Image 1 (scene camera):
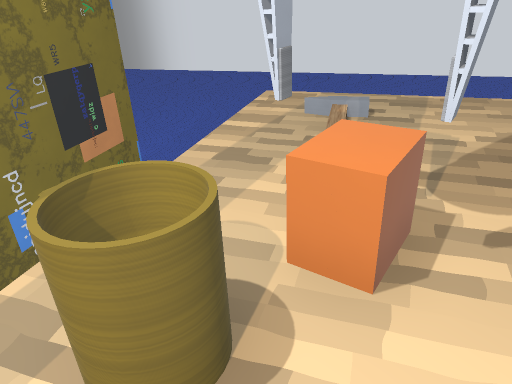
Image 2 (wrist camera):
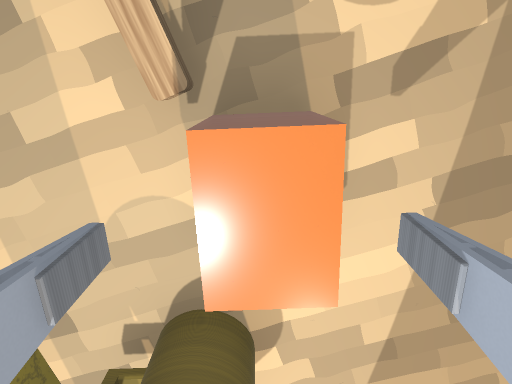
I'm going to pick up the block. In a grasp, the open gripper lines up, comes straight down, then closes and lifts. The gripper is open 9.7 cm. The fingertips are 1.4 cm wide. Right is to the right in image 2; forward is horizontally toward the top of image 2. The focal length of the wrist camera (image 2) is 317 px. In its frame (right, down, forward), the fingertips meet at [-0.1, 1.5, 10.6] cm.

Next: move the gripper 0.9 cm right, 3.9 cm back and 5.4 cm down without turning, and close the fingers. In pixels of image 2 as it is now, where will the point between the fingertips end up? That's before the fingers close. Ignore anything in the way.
[270, 259]

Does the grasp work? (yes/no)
yes

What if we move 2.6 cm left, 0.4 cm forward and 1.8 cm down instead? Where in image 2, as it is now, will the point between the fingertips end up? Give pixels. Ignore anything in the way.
[184, 206]

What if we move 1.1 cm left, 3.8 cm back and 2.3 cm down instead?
[228, 292]

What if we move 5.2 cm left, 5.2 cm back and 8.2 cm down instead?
[171, 254]

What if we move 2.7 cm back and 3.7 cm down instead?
[253, 254]

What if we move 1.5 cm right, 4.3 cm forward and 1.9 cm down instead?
[296, 101]

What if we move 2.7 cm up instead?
[251, 282]

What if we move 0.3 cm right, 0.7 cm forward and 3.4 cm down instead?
[261, 188]
